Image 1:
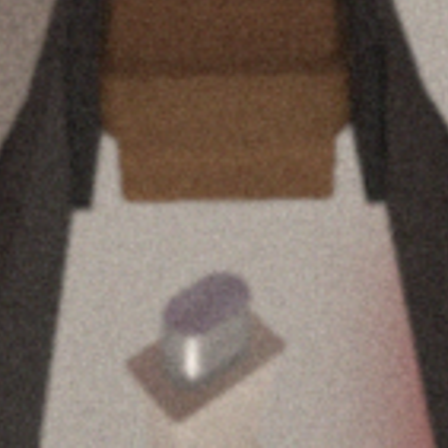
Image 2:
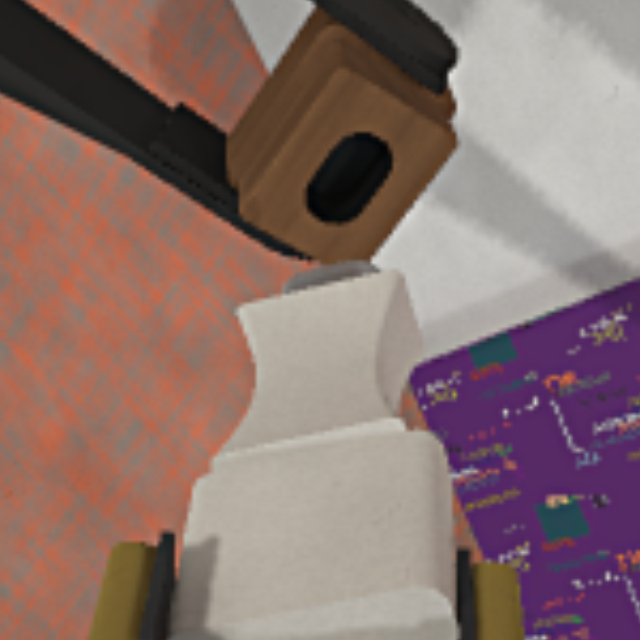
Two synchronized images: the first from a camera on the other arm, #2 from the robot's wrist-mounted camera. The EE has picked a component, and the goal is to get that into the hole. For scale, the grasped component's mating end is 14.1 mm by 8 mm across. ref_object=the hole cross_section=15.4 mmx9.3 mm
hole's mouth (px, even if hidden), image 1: (227, 139)
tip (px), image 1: (207, 302)
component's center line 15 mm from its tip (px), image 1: (205, 382)
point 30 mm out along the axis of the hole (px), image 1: (232, 293)
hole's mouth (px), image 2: (348, 179)
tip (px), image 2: (334, 291)
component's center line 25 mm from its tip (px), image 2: (326, 402)
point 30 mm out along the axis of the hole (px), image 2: (370, 288)
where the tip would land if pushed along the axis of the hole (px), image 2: (318, 189)
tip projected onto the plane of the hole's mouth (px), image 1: (200, 156)

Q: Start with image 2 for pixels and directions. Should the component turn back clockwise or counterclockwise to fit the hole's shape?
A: counterclockwise

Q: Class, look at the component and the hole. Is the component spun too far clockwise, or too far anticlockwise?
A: clockwise

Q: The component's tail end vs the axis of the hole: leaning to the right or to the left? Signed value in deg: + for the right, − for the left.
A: -6

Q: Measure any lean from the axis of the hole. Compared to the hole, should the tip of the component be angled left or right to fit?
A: Left.

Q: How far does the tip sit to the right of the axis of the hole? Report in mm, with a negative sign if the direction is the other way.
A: -4.5

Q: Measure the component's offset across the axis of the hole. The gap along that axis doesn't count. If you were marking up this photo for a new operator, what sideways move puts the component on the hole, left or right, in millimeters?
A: Right, 4.5 mm

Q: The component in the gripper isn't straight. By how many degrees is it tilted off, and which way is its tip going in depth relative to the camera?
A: 2°, tip away from the camera

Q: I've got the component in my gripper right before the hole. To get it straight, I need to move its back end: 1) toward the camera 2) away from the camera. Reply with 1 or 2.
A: 2

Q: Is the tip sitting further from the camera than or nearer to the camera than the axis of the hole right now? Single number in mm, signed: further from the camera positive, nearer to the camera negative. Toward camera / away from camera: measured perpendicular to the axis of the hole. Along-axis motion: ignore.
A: 0.6

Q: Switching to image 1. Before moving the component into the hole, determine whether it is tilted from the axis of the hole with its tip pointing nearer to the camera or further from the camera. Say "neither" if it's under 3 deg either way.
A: further

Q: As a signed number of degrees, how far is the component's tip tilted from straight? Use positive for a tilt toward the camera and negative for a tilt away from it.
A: -6°
